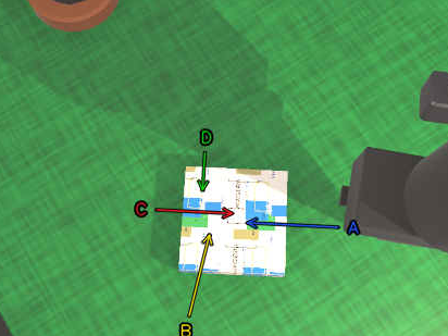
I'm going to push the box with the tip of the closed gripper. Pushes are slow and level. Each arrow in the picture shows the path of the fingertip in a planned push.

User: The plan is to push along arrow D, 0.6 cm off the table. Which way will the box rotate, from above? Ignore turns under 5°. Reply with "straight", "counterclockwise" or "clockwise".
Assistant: counterclockwise
